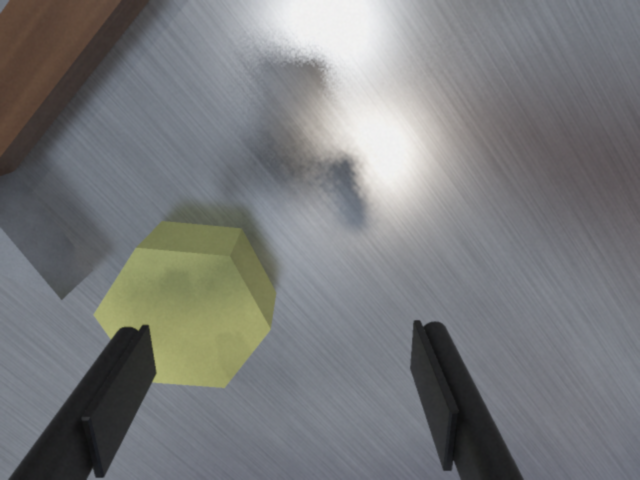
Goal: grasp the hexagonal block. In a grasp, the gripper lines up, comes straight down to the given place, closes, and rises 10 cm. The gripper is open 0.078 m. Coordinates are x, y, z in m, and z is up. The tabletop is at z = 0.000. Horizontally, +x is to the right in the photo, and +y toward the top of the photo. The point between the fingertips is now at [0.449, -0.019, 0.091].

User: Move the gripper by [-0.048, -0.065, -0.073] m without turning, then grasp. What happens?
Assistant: It slips out as the fingers close.
